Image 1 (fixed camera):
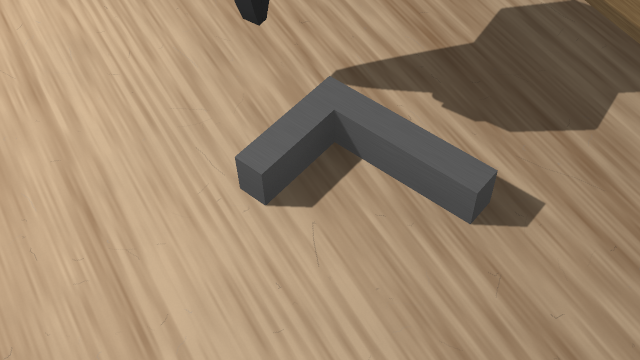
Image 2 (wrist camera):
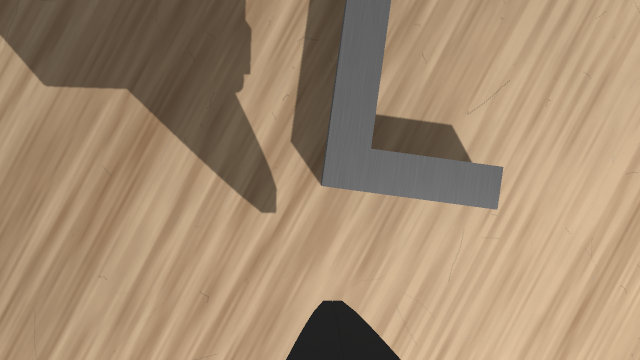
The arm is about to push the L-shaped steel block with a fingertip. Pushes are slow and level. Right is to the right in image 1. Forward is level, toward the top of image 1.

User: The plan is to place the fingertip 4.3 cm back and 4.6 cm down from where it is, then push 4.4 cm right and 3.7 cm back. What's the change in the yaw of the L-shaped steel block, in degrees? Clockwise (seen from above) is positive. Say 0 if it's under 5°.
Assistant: -12
